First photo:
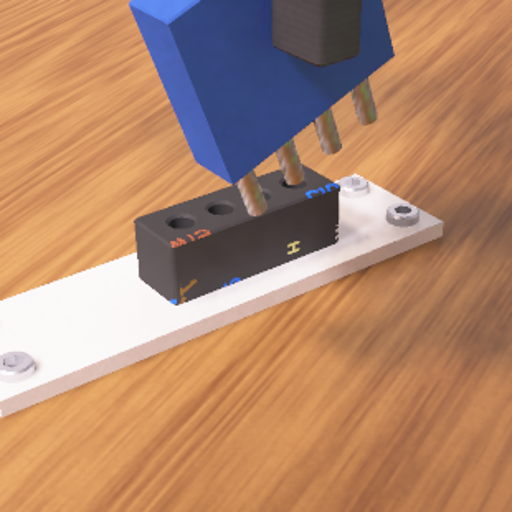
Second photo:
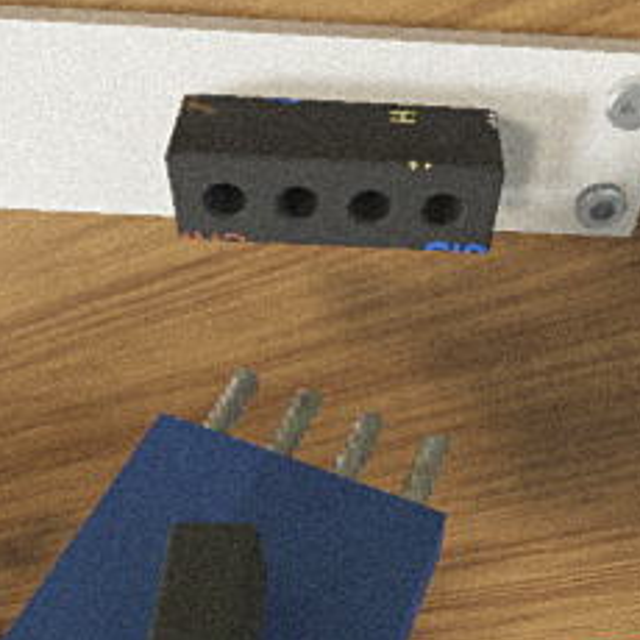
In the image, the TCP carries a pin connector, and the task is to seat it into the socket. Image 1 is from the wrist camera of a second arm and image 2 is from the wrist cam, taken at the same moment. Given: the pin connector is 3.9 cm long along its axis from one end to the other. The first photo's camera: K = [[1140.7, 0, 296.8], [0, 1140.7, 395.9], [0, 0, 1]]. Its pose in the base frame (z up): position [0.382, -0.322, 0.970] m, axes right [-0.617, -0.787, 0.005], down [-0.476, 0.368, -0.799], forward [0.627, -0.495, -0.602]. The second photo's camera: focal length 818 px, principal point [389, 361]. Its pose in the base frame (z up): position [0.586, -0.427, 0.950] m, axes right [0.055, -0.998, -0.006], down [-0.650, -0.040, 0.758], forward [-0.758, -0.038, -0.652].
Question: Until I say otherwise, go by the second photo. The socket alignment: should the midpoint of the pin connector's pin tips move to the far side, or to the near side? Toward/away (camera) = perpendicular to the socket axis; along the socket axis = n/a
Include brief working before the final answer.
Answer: The second photo: leading end at [340, 408], socket at [335, 207]
The first photo: leading end at [313, 162], socket at [239, 201]
Let g be the gap along the axis, d the offset away from the second photo's camera, and s the offset to the right in the second photo
s ≈ 2.1 mm
In the second photo it looks 23.0 mm out along the axis: 0.63 g + 0.78 d - 0.01 s = 23.0
In the first photo it looks 5.6 mm out along the axis: 0.89 g - 0.38 d + 0.25 s = 5.6
Solving: g = 13.6 mm, d = 18.5 mm
Final answer: near side
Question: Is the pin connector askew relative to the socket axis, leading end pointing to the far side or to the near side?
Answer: near side
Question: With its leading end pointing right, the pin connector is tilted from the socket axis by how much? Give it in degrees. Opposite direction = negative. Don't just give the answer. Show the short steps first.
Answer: Leading end at [340, 408]
10 mm back along its center line: [304, 476]
If it were straight, that would be at [336, 481]
The difference has a component of 32.8 px left
At about 9.17 px/mm, that's 32.8 / 9.17 = 3.6 mm
Its back end leans asin(3.6 / 10) = 21° that way, so its leading end points right
Final answer: 21
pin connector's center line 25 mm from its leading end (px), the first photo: [270, 29]
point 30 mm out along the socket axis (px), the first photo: [234, 29]
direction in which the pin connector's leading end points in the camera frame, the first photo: [0.25, 0.59, 0.77]
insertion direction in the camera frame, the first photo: [0.00, 0.80, 0.60]
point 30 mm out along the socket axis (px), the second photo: [318, 426]
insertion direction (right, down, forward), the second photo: [0.01, -0.76, 0.65]
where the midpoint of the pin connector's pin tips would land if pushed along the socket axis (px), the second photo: [345, 322]
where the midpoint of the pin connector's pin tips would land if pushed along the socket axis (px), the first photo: [312, 240]
